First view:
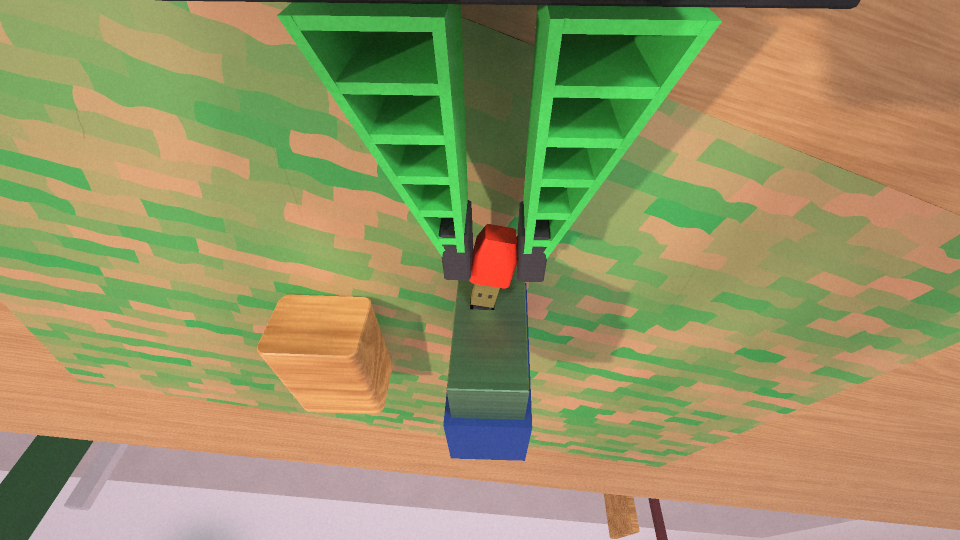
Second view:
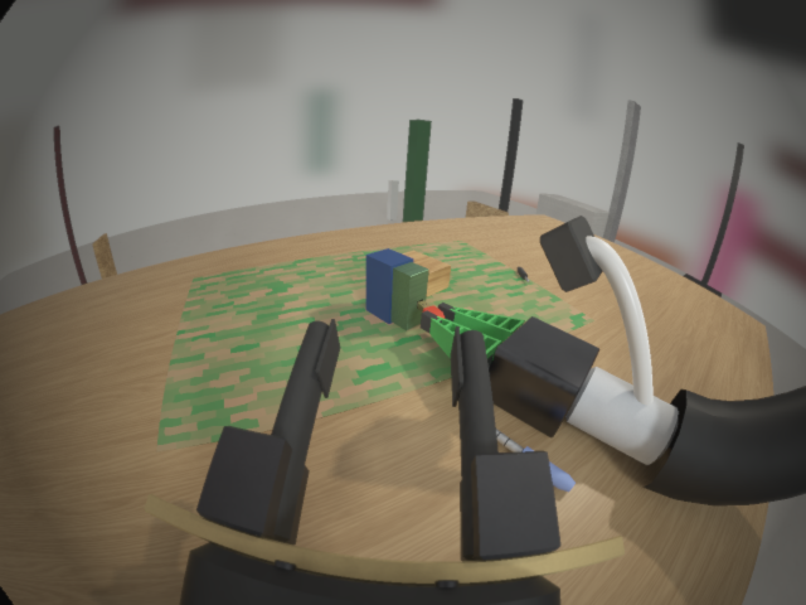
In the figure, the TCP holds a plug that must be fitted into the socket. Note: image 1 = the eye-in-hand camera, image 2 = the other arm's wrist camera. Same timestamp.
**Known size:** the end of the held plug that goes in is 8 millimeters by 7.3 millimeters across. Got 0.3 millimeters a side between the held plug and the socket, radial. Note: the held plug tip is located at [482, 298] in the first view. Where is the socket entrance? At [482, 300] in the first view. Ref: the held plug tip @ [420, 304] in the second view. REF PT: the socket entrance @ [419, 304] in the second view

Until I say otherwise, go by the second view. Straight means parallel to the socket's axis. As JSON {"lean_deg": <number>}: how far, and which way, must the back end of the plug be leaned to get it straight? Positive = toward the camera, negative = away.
{"lean_deg": -6}

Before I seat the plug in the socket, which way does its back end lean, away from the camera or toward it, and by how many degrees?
Toward the camera, by 6 degrees.

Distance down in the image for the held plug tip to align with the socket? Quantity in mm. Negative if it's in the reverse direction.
0.0

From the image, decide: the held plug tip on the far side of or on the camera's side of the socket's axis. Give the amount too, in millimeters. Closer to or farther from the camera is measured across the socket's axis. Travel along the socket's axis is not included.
Far side, 0.2 mm

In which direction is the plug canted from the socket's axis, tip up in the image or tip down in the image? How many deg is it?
Up, 11°

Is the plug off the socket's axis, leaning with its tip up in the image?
Yes
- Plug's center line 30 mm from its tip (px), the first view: [501, 234]
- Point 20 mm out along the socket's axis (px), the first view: [481, 262]
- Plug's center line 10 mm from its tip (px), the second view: [426, 310]
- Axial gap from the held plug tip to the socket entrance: 1.0 mm
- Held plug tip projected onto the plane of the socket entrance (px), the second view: [419, 304]
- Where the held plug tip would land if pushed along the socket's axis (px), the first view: [482, 300]
